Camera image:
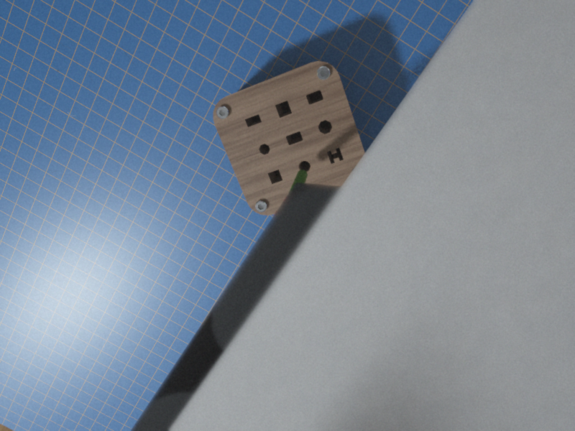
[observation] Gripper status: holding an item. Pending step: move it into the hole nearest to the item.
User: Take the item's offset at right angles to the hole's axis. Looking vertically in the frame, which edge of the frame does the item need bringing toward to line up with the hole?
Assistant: The top edge
